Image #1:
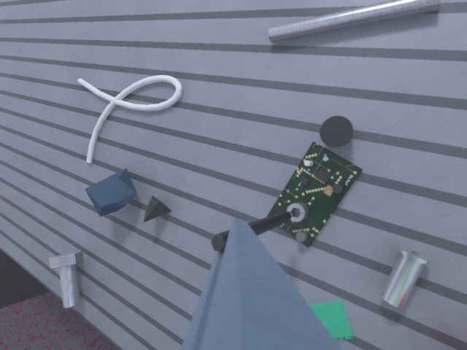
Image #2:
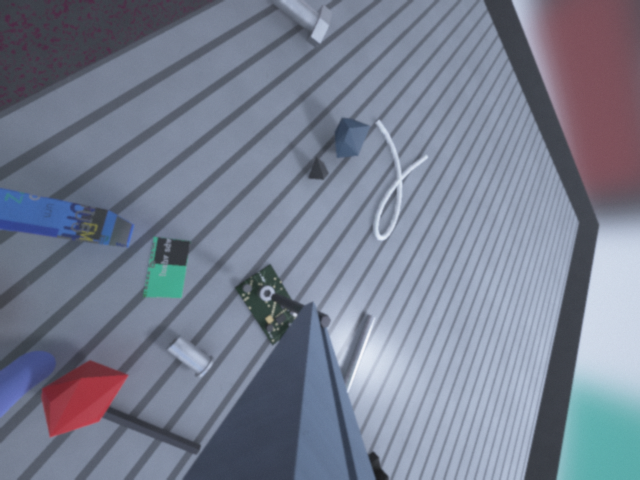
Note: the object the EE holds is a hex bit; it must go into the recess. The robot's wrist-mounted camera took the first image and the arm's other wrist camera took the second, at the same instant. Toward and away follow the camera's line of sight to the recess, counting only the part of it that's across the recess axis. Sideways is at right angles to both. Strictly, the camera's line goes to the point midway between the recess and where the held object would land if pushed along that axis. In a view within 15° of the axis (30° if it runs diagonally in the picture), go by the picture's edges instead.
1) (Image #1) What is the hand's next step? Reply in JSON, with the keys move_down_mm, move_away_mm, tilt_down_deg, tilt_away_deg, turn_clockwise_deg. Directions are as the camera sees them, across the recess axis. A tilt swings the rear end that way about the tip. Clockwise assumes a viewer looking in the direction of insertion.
{"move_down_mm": 0.1, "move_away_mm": 0.1, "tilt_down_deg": 0, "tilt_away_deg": 0, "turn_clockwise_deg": 0}
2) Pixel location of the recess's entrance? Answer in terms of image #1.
(295, 212)
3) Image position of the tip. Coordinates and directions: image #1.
(286, 215)
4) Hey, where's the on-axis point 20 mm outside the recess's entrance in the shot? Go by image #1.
(286, 216)
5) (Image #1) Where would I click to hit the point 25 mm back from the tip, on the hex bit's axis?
(272, 221)
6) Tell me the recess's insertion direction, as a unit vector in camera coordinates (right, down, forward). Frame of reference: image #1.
[0.49, 0.00, 0.87]
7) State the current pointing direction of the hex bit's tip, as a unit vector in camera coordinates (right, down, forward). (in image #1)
[0.49, 0.00, 0.87]
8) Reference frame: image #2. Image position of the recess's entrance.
(267, 293)
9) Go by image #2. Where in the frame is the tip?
(274, 296)
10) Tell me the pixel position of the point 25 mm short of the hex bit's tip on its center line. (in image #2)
(285, 302)
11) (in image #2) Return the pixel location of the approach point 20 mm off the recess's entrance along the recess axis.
(274, 297)
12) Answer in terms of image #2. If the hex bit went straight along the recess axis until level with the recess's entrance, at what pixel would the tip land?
(267, 293)
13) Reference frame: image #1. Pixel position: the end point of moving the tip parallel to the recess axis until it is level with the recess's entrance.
(295, 212)
